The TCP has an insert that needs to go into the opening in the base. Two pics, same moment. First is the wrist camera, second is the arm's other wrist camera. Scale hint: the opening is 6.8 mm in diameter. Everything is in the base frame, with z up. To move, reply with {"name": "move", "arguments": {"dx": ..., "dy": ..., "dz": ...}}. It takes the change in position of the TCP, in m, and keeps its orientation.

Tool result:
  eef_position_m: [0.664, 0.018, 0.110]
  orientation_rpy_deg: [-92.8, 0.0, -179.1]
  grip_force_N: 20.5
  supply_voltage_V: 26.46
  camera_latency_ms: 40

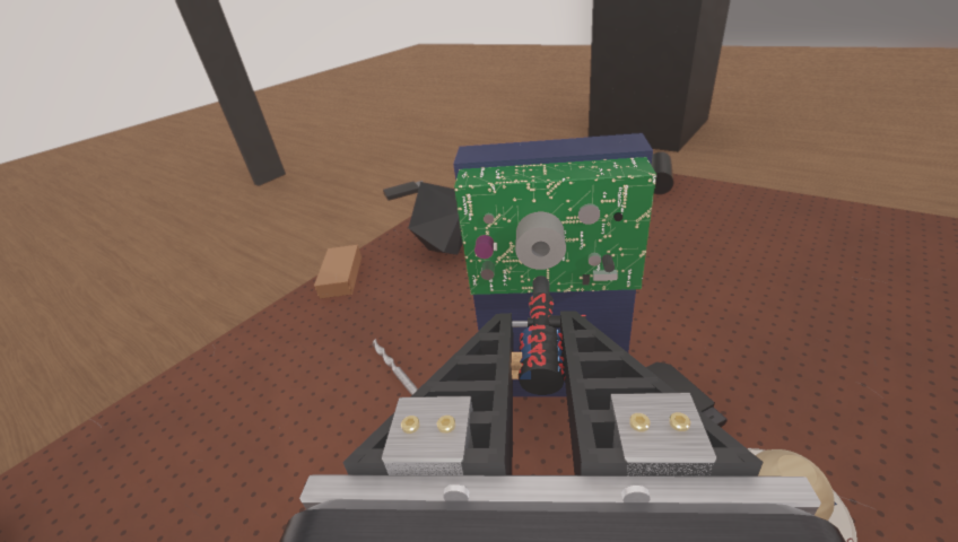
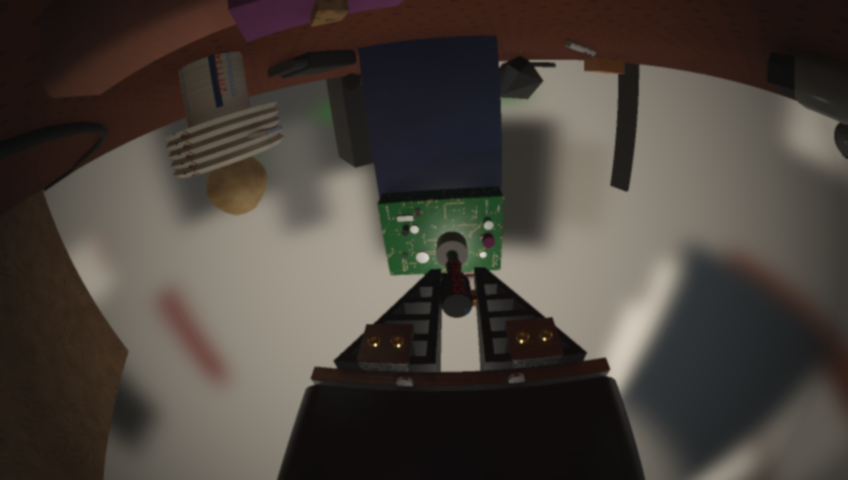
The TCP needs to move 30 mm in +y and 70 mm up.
{"name": "move", "arguments": {"dx": 0.000, "dy": 0.030, "dz": 0.070}}
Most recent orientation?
[-92.8, 0.0, -179.1]
